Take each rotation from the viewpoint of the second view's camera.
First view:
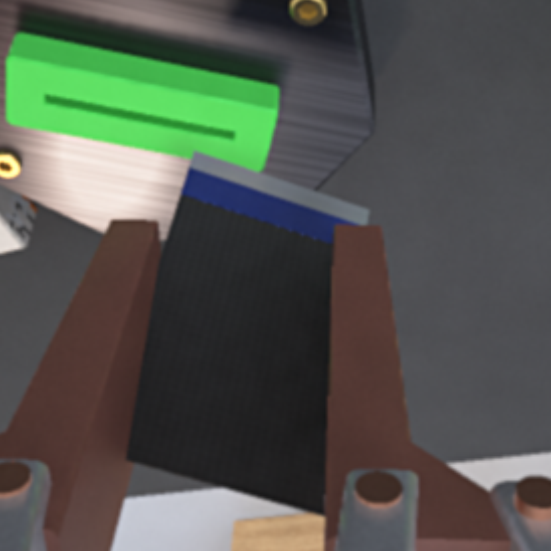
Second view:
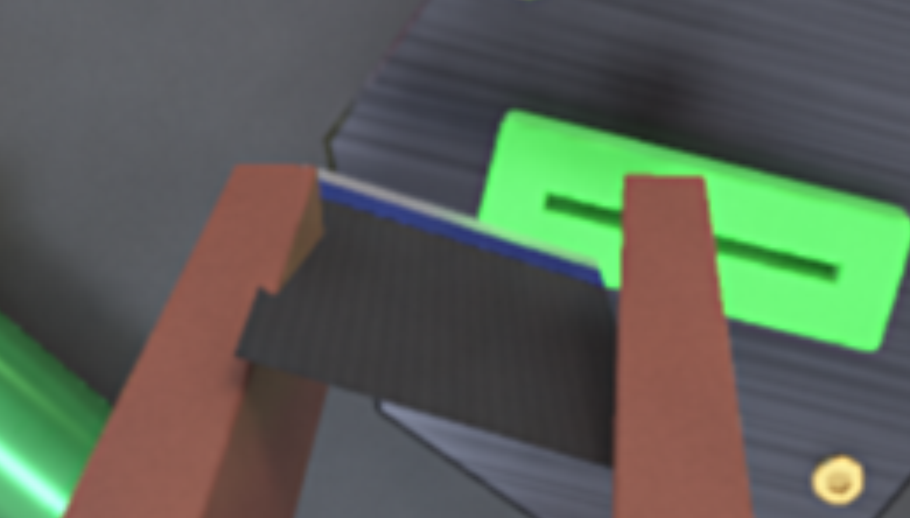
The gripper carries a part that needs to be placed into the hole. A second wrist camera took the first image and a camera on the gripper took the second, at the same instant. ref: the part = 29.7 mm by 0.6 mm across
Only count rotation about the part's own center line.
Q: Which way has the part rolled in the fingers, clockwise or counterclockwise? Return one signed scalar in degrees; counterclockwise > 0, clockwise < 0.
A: -18

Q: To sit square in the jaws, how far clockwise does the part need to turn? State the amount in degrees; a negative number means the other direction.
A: -18
